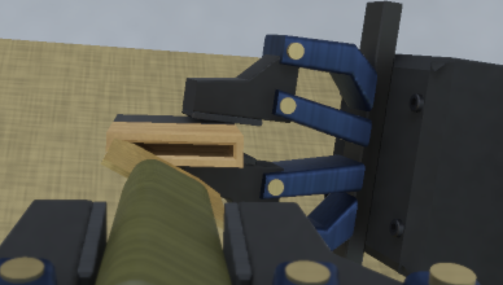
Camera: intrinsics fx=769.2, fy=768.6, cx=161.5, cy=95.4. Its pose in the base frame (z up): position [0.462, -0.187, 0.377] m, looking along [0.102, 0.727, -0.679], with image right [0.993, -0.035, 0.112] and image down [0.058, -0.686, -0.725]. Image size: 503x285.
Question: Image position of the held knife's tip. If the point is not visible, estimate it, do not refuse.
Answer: [165, 162]
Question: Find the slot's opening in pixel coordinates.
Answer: [174, 150]
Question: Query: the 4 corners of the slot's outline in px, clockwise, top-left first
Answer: [115, 142], [233, 145], [233, 157], [115, 154]
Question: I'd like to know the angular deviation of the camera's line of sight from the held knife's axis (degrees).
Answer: 9.7 degrees
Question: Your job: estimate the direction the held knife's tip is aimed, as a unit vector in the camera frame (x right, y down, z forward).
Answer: [0.01, -0.08, 1.00]
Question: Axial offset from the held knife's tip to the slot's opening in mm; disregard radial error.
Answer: Can't tell exactly when looking along the axis: about 0 to 17 mm. A side view would help.
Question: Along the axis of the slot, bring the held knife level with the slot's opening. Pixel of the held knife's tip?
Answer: [166, 157]
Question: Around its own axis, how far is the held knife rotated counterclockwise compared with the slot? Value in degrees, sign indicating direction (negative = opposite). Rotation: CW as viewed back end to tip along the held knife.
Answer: -26.9
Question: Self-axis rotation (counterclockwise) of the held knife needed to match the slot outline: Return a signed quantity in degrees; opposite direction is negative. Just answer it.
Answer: +26.9
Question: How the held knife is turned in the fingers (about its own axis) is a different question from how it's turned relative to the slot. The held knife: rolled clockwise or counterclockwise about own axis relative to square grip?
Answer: Clockwise
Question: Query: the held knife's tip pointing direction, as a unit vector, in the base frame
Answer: [0.10, 0.78, -0.62]
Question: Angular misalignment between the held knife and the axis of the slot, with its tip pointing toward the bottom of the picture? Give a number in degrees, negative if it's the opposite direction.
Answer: 0.0
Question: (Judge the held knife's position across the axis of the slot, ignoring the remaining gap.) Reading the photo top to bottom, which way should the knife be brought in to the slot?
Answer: Toward the top
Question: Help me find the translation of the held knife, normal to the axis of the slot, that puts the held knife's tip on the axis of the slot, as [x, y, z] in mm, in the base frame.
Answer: [1.9, 1.1, 1.7]
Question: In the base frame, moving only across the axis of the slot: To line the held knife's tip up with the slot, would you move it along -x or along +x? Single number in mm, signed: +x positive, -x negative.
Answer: +1.9
